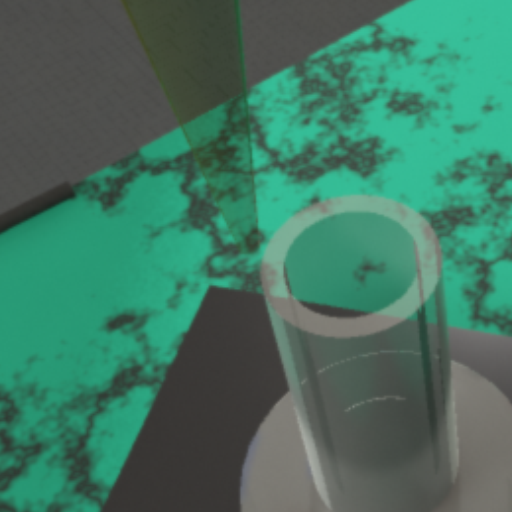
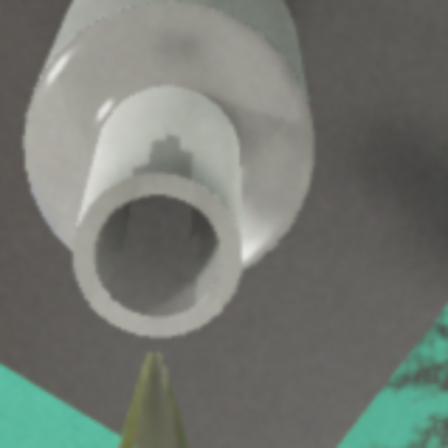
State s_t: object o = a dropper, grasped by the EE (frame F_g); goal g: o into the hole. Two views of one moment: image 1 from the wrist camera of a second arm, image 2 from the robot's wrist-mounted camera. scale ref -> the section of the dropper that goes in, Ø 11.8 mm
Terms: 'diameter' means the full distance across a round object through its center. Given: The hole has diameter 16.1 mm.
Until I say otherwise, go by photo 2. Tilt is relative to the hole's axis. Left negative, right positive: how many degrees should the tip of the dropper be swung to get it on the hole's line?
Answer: 2°

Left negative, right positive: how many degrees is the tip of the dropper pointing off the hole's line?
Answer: -2°

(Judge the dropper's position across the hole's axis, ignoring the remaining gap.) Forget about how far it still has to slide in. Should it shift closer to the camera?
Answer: Yes
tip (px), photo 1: (249, 246)
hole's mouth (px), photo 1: (351, 262)
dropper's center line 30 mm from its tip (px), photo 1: (196, 49)
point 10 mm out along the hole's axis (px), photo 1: (341, 206)
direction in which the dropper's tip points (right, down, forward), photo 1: [0.02, 0.65, 0.76]
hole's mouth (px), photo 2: (157, 256)
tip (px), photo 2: (154, 360)
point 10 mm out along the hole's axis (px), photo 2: (154, 283)
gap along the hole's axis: 8 mm
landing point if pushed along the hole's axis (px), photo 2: (156, 338)
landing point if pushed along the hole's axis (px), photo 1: (260, 288)
